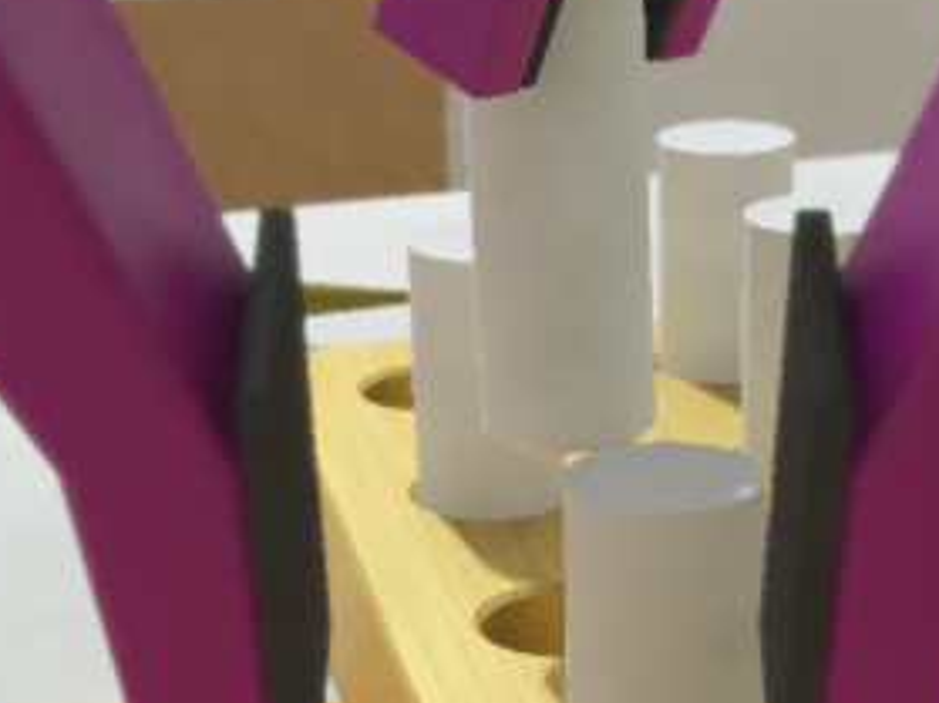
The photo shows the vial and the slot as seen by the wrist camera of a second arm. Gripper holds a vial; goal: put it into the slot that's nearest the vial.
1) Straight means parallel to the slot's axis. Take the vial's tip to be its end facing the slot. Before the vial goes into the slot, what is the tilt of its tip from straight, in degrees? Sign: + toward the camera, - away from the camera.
+4°
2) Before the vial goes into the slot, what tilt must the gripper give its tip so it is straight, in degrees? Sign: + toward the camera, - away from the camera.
-4°
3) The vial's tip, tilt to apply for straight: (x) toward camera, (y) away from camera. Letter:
y
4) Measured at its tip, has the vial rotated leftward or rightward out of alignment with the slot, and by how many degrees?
Rightward, 2°
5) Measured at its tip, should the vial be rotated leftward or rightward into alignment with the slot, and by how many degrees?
Leftward, 2°
